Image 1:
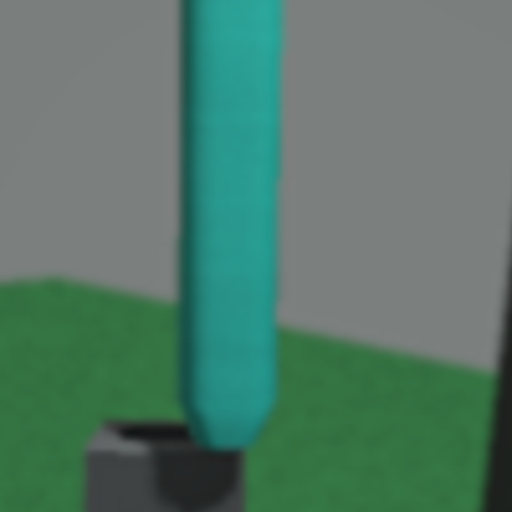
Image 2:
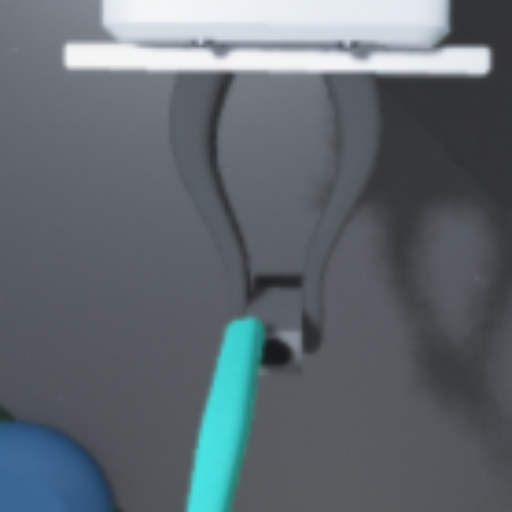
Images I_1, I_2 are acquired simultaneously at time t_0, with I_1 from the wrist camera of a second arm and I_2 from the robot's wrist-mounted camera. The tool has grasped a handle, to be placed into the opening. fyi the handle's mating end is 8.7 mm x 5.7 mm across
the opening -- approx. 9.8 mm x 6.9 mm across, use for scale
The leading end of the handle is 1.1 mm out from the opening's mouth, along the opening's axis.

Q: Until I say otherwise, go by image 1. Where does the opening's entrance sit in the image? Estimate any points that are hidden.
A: [168, 433]
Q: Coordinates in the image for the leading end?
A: [225, 442]
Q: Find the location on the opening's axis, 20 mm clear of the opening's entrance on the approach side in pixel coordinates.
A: [170, 217]
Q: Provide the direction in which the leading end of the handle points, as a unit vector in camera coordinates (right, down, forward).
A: [-0.02, 0.99, 0.15]
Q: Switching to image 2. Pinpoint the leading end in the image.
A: [246, 326]
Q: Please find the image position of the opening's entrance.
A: [271, 353]
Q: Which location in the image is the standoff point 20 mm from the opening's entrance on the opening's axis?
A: [268, 384]
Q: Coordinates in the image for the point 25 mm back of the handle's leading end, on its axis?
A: [239, 364]
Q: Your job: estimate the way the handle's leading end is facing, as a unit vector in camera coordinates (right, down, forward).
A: [0.01, -0.31, 0.95]
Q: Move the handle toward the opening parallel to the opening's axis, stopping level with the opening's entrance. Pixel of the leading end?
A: [247, 324]
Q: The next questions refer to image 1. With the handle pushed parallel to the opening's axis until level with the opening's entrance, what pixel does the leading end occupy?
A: [225, 454]
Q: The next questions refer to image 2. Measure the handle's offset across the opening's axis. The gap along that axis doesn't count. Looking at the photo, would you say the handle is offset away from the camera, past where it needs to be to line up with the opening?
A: No
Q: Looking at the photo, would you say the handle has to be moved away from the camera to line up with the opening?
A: Yes
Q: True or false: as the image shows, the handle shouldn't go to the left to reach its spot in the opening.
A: True
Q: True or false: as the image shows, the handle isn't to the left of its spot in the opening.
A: False
